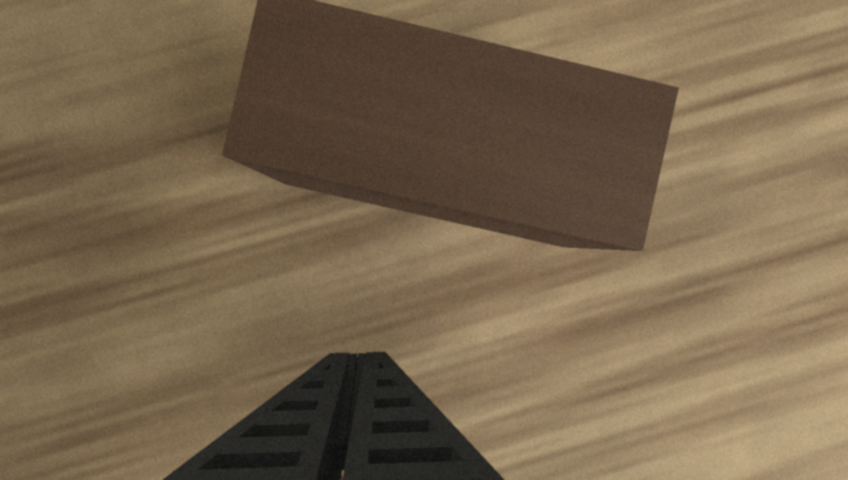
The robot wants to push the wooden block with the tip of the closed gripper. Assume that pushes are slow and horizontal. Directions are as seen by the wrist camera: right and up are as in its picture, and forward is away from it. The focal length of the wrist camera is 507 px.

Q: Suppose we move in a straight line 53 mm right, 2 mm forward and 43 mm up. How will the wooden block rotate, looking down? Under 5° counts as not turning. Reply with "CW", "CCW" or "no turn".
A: CCW
